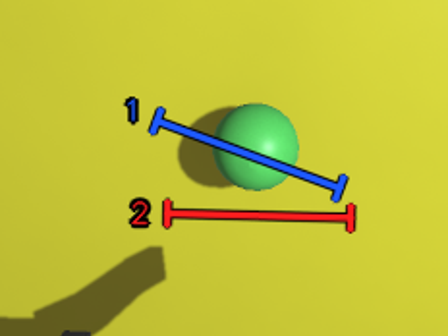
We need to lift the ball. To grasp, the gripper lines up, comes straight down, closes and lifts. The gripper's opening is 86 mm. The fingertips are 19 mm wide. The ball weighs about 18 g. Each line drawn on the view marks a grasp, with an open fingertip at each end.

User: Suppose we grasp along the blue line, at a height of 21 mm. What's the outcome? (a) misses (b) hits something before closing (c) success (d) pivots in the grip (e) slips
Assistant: c
